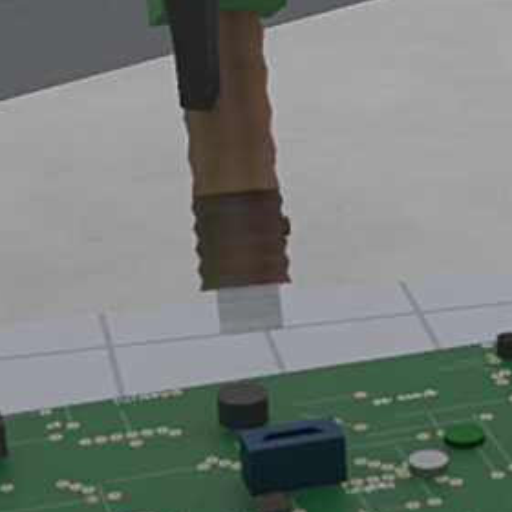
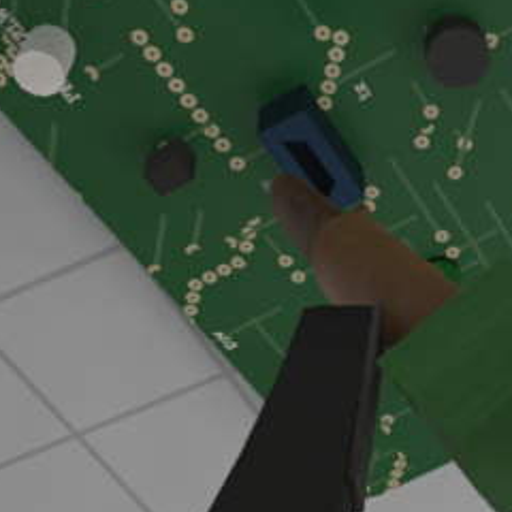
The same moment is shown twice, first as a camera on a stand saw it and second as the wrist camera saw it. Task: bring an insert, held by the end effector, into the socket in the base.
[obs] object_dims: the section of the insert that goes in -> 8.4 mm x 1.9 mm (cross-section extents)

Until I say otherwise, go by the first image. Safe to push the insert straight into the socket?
Not yet. Tilt the insert's tail end 2.8 degrees right and 24.4 degrees towards the camera, pivoting on its tip. Shift the insert 4.7 mm right and 0.8 mm away from the camera. Then push it straight in.
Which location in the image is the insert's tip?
(250, 332)
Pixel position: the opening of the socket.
(291, 433)
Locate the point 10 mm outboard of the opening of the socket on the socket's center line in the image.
(288, 365)
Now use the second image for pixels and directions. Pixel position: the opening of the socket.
(312, 167)
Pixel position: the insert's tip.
(289, 204)
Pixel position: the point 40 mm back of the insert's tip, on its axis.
(479, 371)
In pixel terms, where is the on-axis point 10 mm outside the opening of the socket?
(312, 212)
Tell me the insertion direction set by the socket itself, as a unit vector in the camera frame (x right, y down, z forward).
[-0.14, -0.61, 0.78]
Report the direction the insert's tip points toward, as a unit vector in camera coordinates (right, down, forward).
[-0.51, -0.41, 0.76]
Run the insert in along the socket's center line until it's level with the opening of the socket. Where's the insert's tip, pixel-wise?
(291, 134)
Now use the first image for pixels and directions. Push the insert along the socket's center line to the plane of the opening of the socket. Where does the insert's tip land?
(257, 438)
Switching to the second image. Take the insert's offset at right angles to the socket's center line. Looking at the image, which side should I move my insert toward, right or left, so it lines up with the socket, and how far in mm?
Right, 2.4 mm
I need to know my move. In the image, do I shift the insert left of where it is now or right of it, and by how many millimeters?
Right of it, 2.4 mm
